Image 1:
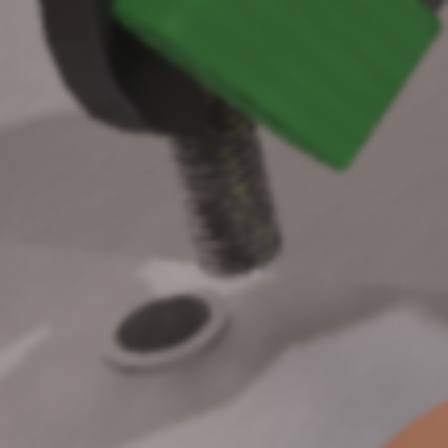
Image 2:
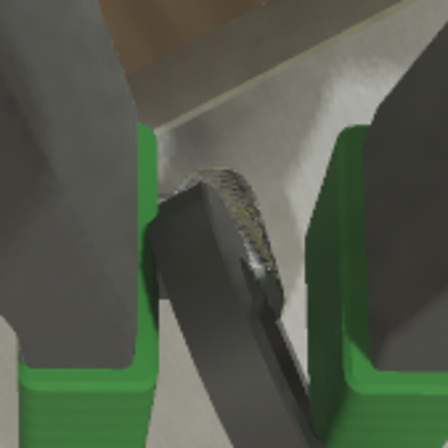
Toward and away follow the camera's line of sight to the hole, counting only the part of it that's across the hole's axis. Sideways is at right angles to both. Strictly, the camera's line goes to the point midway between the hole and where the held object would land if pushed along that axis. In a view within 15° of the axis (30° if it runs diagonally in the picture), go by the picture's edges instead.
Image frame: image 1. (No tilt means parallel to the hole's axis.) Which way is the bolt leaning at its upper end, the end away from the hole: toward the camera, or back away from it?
Toward the camera
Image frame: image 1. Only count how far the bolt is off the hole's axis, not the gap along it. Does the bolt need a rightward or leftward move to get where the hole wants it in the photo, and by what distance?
Leftward, 8.2 mm
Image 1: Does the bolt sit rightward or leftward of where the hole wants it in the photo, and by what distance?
Rightward, 8.2 mm
